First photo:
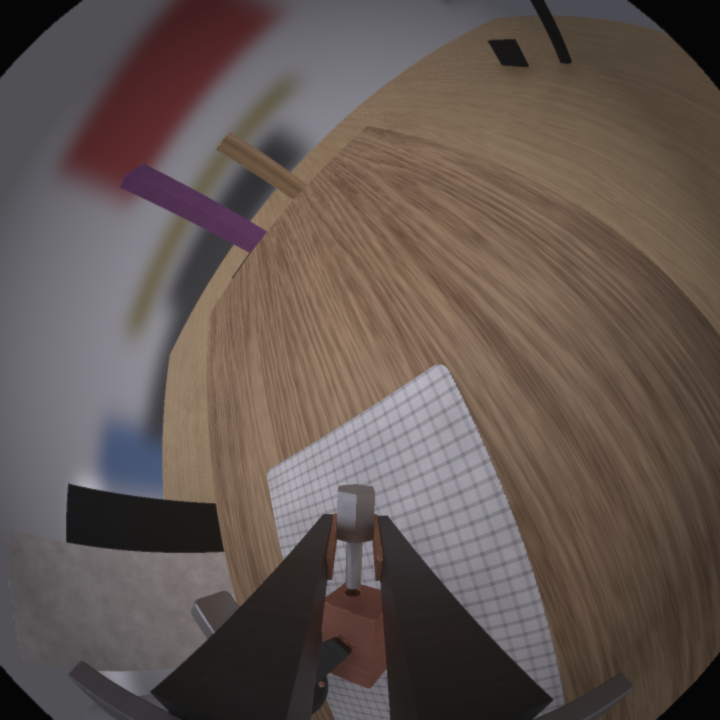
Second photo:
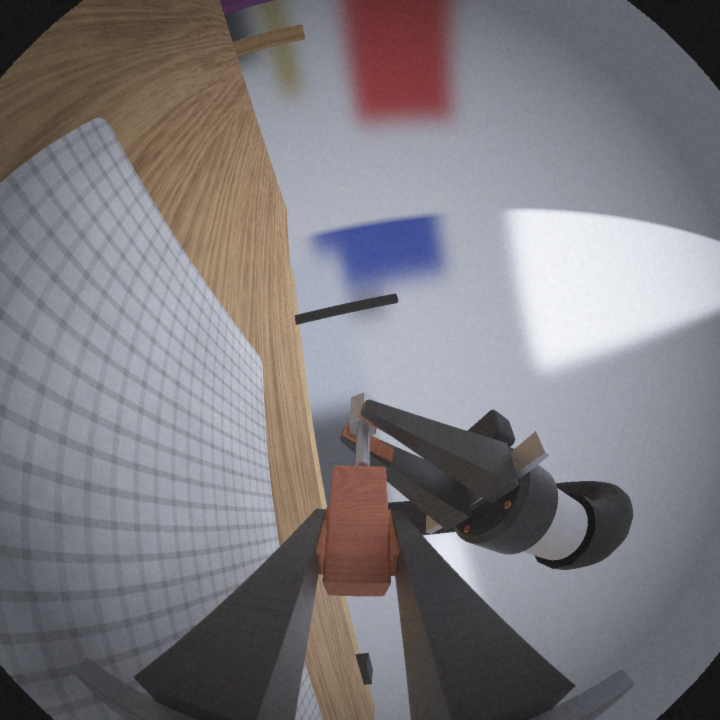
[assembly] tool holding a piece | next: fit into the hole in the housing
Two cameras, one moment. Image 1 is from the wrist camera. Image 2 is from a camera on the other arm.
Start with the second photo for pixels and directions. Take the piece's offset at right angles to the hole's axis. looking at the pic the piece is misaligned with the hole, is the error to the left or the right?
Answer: to the right

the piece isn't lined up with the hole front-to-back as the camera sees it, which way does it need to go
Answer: forward, toward the camera
